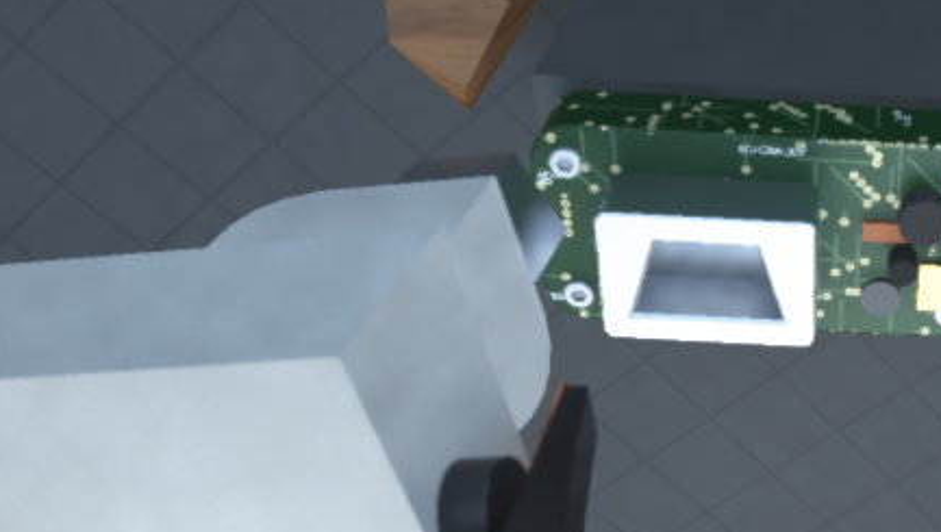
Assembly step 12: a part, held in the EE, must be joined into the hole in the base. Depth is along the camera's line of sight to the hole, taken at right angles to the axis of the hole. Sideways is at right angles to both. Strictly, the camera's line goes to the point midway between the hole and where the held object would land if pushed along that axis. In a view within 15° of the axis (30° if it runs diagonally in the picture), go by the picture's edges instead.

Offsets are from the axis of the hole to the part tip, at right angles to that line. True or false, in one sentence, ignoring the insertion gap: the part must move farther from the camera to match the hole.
True, it must move farther from the camera.
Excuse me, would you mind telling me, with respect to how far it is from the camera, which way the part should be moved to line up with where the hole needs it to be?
Farther from the camera
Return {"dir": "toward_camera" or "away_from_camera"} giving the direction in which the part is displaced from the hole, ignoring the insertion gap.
{"dir": "toward_camera"}
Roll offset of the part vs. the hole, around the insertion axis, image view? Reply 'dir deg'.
ccw 11
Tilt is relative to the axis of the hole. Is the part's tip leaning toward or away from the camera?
It's leaning toward the camera.
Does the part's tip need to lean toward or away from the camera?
It needs to lean away from the camera.
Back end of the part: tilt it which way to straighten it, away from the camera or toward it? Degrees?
Toward the camera, 2°
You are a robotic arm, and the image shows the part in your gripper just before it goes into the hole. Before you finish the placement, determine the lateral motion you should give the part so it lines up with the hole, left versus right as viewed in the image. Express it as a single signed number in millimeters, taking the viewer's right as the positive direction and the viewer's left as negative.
+33 mm
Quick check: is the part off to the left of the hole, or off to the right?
It's off to the left.
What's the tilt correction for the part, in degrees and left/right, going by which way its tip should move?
5° left
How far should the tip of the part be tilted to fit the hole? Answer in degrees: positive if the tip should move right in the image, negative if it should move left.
-5°
